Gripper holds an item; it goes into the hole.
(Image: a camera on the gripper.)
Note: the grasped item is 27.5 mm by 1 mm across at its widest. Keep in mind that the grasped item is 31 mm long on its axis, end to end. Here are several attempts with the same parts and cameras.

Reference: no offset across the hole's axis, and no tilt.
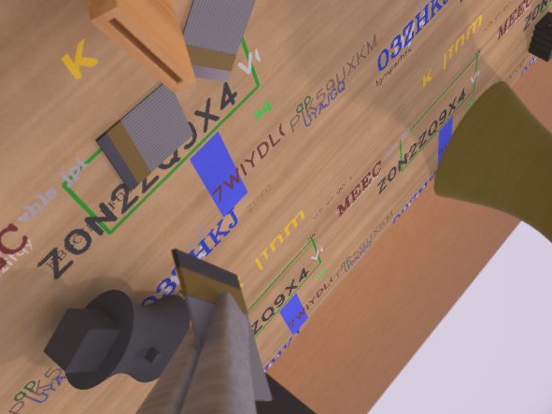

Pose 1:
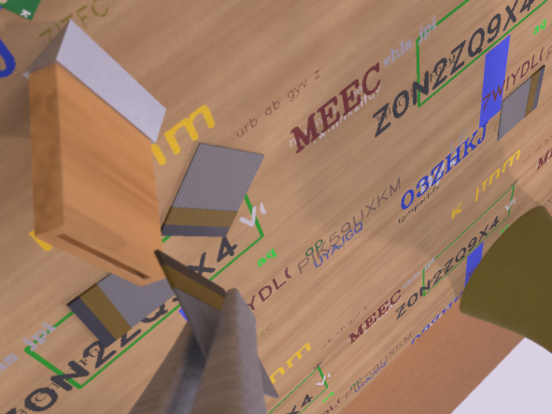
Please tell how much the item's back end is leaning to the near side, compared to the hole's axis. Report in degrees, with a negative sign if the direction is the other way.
11
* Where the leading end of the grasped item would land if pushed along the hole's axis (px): (190, 258)

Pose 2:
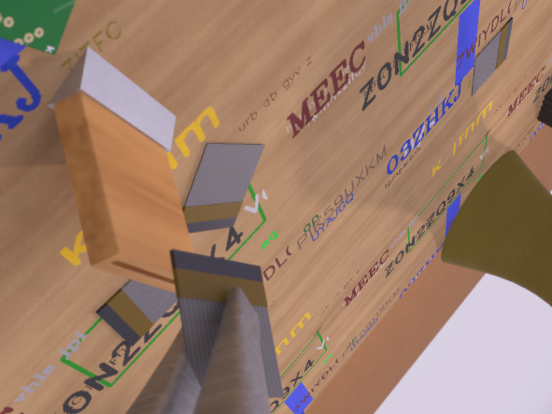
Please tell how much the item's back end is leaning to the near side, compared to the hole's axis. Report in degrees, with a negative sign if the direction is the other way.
-3
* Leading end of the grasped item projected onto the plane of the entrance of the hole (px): (215, 248)

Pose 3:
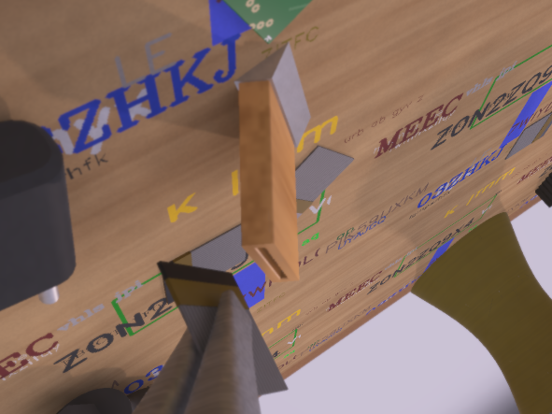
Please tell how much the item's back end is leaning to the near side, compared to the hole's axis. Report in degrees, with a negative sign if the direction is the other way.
6
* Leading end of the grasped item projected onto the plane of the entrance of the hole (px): (197, 256)
